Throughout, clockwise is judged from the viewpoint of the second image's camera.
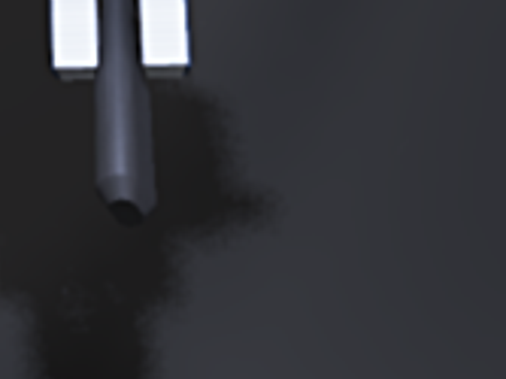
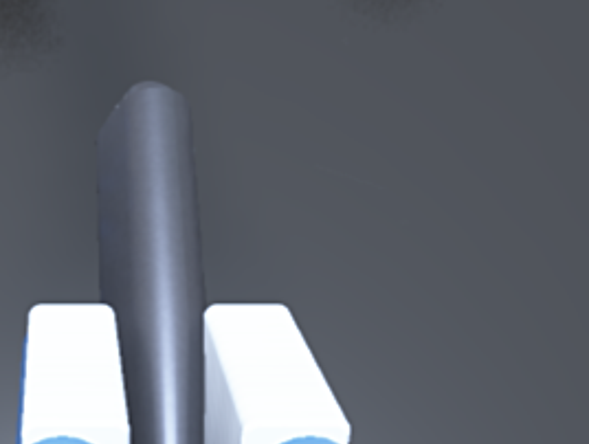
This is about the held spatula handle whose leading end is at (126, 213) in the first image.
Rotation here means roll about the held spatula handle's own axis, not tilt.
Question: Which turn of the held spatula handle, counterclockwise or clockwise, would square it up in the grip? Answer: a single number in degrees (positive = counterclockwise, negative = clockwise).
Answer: 25.0
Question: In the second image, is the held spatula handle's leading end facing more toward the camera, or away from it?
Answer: Away
